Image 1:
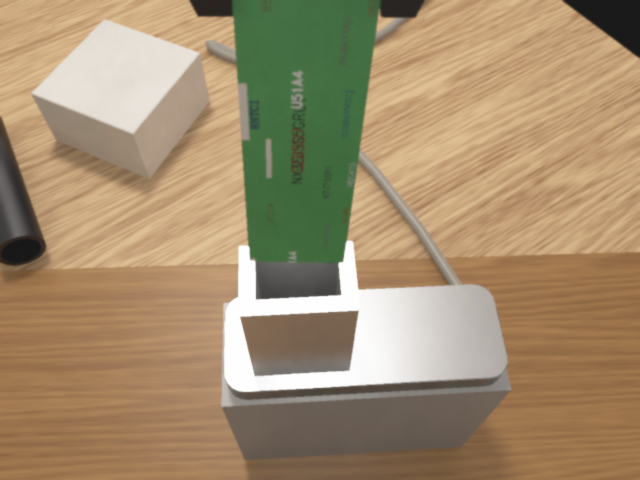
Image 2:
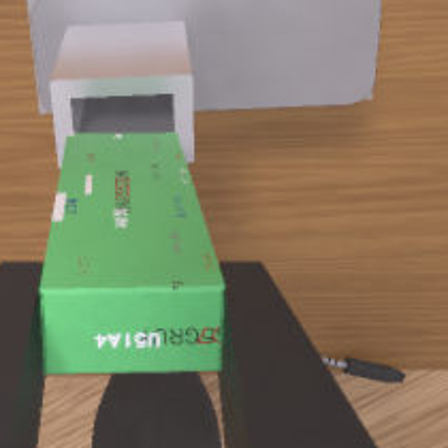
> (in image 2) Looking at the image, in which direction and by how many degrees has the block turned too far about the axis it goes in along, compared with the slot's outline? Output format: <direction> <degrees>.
clockwise 3
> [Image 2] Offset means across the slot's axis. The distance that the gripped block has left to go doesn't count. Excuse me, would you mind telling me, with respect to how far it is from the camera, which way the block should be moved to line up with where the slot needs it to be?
Nearer the camera
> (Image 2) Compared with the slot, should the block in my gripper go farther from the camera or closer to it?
It should go closer to the camera.
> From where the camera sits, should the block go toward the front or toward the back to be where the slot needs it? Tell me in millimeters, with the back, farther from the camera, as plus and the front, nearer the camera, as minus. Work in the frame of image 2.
-1 mm
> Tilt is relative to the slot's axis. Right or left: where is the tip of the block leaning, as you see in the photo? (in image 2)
left
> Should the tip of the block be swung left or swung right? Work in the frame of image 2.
It should be swung right.
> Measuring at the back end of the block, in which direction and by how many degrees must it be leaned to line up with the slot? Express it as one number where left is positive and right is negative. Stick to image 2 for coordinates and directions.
+2°
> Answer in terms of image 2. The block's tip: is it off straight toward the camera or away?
Away, by 7°.
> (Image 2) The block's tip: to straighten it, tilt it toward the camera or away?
Toward, by 7°.
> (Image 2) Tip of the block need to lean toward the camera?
Yes
